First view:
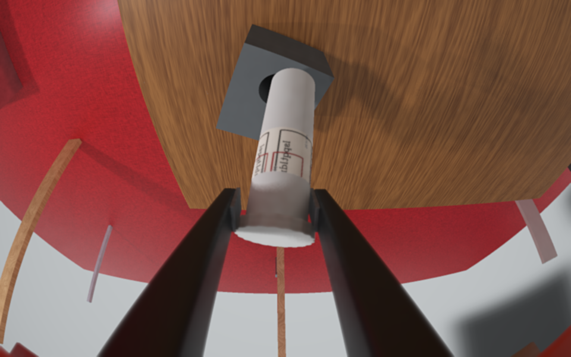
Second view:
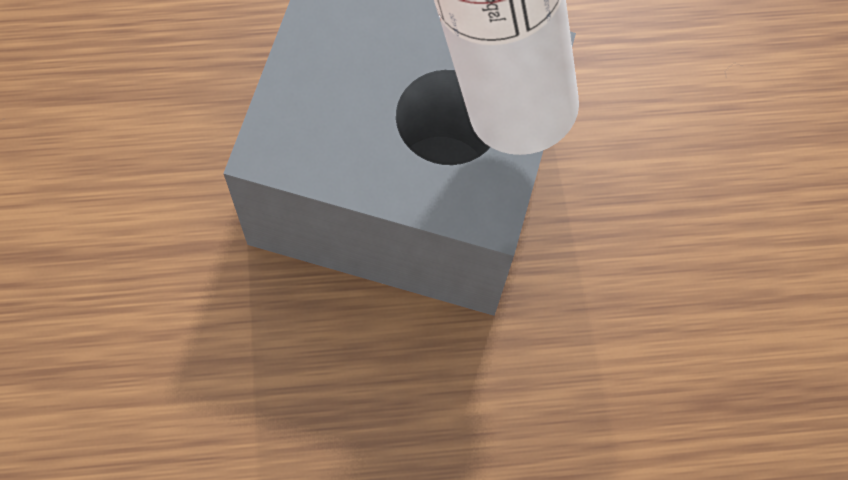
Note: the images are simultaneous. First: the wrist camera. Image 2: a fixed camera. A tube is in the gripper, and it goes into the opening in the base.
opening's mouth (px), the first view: [277, 90]
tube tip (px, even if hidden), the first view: [293, 84]
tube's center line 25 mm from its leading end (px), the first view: [289, 111]
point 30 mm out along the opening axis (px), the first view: [277, 112]
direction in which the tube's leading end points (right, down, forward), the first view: [0.10, -0.88, 0.47]
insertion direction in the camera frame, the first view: [-0.02, -0.76, 0.64]
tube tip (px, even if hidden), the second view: [524, 108]
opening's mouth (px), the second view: [448, 116]
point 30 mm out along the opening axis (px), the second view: [454, 64]
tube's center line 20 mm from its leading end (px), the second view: [514, 65]
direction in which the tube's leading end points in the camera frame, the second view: [0.19, 0.42, 0.89]
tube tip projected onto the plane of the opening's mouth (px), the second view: [514, 144]
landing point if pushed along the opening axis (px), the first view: [291, 70]
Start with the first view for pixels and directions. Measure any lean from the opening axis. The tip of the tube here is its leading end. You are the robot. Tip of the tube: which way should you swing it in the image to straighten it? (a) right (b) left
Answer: b
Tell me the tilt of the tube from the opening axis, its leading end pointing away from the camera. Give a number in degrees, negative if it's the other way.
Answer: -12
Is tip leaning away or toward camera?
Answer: toward
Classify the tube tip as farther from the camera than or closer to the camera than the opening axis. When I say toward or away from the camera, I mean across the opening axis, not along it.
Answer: closer
